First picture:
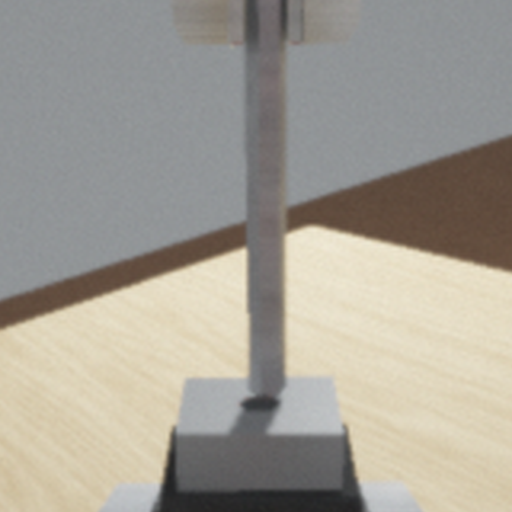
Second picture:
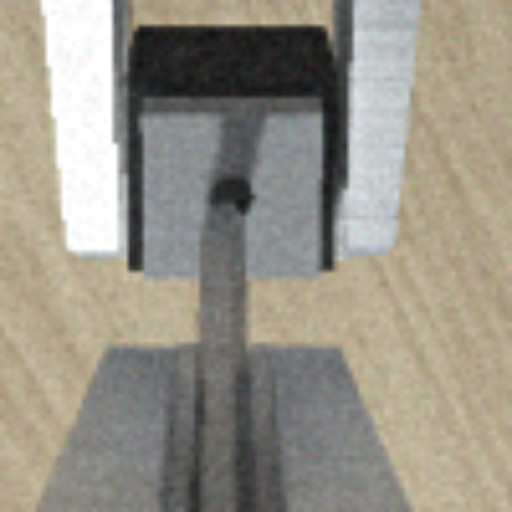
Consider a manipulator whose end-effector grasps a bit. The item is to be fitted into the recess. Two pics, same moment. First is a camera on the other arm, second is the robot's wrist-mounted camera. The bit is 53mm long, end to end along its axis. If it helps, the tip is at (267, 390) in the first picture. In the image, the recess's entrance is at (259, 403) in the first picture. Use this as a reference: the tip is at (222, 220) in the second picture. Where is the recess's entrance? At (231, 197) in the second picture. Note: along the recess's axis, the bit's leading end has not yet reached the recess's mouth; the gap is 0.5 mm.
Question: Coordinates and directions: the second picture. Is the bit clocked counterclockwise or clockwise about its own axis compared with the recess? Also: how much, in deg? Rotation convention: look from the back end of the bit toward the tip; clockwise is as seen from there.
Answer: Hard to tell from this view: probably between 6 degrees counterclockwise and 35 degrees counterclockwise. I'd look again from closer, or from another side.

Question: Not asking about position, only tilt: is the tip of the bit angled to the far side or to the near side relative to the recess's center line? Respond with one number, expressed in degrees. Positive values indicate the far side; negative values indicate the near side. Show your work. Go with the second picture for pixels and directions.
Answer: If it were straight, the bit would be seen about 19° from end-on
It's seen about 19° from end-on
Its back end leans 19 - 19 = 0°
Final answer: 0

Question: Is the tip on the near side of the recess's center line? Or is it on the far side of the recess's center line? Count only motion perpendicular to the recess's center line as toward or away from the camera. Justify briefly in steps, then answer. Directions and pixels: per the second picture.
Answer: The second picture: tip at (222, 220), recess at (231, 197)
The first picture: tip at (267, 390), recess at (259, 403)
Let g be the gap along the axis, d the offset away from the second picture's camera, and s the offset to the right in the second picture
s ≈ -0.7 mm
In the second picture it looks 1.7 mm out along the axis: 0.31 g + 0.95 d + 0.01 s = 1.7
In the first picture it looks 1.1 mm out along the axis: 0.93 g + 0.37 d = 1.1
Solving: g = 0.5 mm, d = 1.6 mm
Final answer: far side

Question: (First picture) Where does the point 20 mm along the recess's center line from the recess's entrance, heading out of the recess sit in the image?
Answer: (257, 167)

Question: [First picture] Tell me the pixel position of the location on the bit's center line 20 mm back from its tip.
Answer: (266, 157)

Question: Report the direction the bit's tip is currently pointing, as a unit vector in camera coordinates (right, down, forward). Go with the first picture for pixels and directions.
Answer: [0.01, 0.93, 0.37]

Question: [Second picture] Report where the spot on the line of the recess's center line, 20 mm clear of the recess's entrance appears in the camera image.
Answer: (233, 294)

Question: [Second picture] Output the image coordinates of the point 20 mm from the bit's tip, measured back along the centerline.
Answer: (223, 318)

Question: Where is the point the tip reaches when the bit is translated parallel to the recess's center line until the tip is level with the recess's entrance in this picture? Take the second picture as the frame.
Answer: (222, 218)

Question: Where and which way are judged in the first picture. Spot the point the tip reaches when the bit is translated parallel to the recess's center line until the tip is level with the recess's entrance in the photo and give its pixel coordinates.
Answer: (267, 396)
